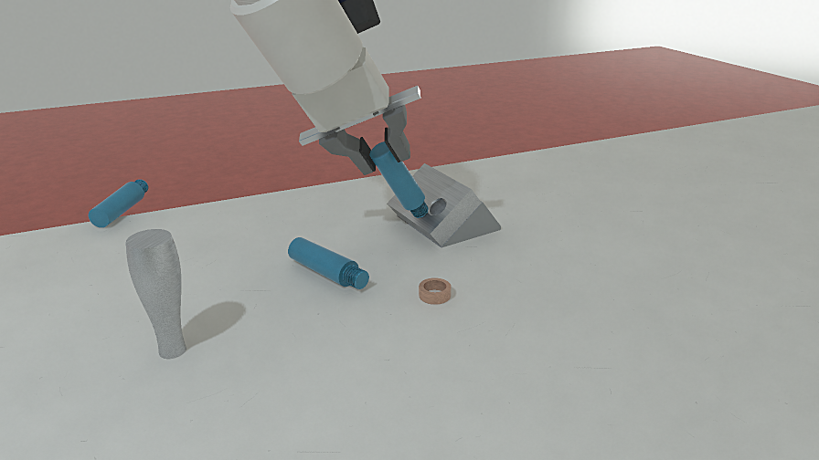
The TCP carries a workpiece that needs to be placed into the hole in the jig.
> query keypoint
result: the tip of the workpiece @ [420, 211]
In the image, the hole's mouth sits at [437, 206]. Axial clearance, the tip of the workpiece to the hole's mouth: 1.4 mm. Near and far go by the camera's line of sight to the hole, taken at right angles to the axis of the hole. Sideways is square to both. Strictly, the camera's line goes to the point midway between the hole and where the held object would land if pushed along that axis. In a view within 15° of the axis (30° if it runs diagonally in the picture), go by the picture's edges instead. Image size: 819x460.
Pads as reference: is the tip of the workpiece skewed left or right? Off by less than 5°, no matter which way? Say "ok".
ok
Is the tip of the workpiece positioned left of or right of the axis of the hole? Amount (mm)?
Left, 14.1 mm
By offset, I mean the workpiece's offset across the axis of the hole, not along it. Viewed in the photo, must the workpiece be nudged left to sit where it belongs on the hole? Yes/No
No
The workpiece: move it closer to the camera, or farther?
Closer
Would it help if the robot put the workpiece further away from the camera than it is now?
No
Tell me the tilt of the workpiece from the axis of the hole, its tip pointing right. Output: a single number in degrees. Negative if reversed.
-6
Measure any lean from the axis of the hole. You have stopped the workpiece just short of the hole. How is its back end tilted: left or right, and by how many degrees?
Right, 6°
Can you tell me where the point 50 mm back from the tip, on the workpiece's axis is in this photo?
[396, 175]
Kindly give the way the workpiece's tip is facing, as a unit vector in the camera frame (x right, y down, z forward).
[0.42, 0.61, 0.67]
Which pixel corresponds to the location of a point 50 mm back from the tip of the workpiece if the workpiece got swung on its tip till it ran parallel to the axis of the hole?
[391, 177]
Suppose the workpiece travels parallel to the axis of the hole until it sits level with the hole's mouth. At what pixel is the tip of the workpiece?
[421, 212]
